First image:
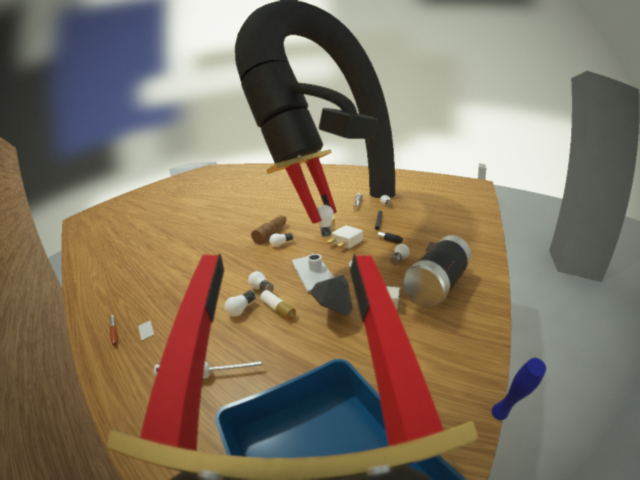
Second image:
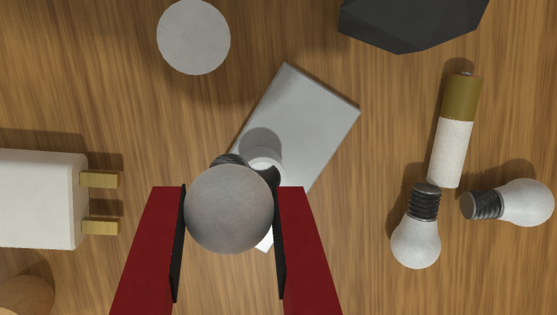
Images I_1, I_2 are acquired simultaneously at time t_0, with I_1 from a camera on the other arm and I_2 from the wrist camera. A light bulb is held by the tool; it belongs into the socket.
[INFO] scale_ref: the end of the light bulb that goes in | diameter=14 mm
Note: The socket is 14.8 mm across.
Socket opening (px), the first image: (314, 257)
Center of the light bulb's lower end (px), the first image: (326, 234)
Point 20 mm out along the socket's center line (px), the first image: (313, 244)
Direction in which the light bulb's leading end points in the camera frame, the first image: [0.10, 0.89, 0.45]
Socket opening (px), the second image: (262, 179)
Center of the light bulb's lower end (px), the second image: (229, 172)
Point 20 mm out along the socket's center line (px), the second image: (265, 197)
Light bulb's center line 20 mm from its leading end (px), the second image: (229, 195)
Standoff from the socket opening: 32.0 mm
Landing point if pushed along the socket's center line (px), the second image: (232, 147)
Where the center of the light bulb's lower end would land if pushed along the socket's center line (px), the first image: (327, 256)
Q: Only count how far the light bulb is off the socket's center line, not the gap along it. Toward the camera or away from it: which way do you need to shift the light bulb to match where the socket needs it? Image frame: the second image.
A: Away
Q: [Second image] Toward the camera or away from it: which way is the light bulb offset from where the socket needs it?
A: Toward
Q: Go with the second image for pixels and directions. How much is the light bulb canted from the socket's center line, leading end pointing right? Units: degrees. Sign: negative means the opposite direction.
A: -2
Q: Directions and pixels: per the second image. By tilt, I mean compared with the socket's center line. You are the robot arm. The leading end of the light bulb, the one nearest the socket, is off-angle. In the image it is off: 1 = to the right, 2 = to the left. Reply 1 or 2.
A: 2
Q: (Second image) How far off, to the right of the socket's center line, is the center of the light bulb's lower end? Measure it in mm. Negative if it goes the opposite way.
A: -11.8
